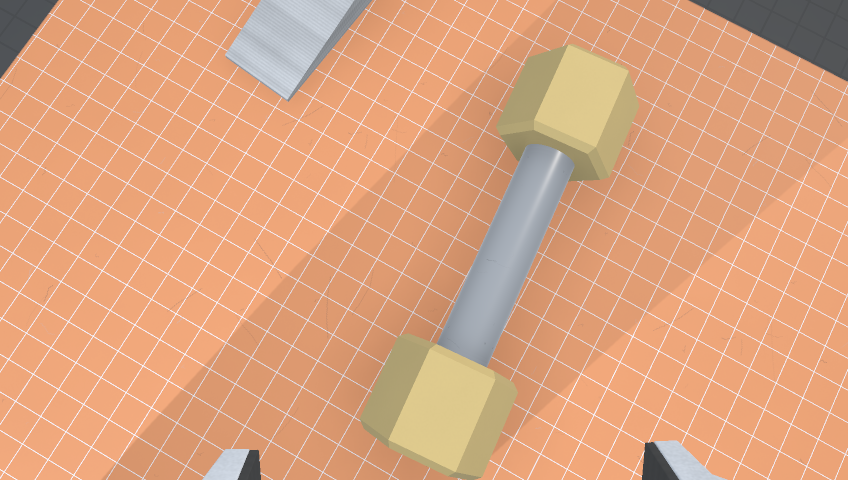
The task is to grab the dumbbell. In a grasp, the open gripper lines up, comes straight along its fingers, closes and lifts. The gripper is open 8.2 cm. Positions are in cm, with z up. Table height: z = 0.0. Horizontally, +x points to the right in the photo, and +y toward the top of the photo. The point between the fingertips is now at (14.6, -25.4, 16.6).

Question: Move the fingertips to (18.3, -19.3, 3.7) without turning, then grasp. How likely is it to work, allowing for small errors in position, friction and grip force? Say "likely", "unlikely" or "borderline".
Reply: unlikely

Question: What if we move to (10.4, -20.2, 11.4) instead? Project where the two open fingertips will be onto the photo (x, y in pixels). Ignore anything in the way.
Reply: (167, 263) and (436, 260)

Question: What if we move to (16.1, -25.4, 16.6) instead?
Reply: (330, 469) and (709, 462)

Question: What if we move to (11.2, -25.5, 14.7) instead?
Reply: (135, 461) and (476, 455)

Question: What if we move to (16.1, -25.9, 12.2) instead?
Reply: (346, 465) and (640, 460)

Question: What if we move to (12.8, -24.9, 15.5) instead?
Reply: (191, 442) and (547, 435)

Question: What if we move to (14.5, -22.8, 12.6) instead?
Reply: (293, 349) and (584, 345)
